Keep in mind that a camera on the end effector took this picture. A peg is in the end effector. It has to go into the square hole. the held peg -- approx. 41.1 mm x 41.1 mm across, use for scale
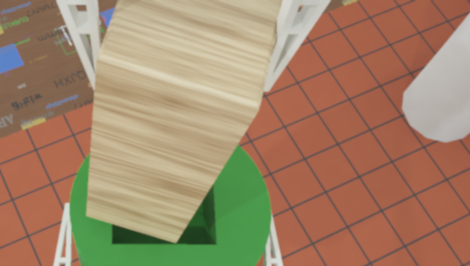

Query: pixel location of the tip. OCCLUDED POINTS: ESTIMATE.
[143, 189]

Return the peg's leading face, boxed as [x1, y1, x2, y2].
[89, 139, 194, 240]

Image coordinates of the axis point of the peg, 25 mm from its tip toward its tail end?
[150, 166]

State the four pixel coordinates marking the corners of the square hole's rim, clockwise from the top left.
[112, 149], [211, 150], [216, 244], [111, 244]

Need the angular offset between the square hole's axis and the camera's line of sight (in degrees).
23

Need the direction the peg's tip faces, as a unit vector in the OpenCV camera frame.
[-0.13, 0.31, 0.94]

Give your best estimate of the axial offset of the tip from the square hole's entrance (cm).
0.30

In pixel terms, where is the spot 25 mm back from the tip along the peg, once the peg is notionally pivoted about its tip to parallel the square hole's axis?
[145, 164]

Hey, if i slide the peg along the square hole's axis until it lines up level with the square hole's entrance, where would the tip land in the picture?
[143, 191]

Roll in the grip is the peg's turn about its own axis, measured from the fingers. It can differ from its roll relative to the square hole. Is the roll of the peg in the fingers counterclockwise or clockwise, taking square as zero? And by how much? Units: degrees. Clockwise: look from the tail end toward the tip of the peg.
16° clockwise

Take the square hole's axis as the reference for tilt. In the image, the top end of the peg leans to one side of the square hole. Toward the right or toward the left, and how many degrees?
Toward the right, 5°

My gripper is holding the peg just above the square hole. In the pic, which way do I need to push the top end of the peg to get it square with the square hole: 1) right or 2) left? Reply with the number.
2

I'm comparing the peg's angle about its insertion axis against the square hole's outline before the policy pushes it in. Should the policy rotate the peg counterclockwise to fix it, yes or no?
Yes.

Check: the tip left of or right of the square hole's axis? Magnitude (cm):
0.94 cm left

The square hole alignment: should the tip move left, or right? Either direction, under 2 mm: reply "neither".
Right
